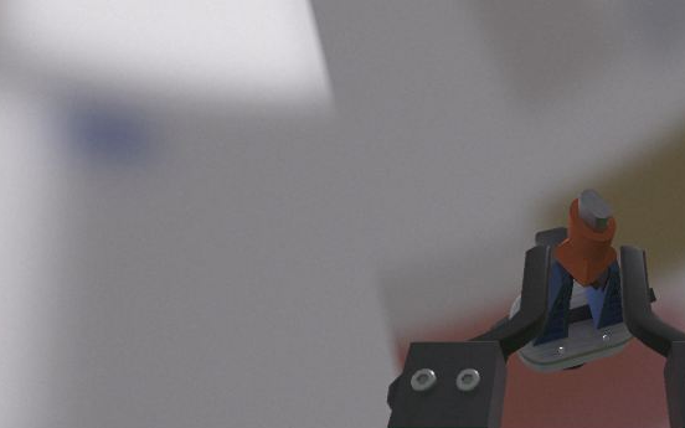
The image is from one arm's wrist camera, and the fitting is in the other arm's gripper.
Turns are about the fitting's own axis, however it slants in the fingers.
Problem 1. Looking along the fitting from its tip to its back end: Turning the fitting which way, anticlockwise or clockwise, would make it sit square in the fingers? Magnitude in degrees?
Clockwise, 27 degrees
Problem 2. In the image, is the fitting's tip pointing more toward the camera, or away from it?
Toward
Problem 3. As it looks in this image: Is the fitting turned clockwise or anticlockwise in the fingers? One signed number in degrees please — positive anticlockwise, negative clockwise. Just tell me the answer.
27
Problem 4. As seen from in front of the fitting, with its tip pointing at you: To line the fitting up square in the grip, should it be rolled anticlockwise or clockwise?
Clockwise
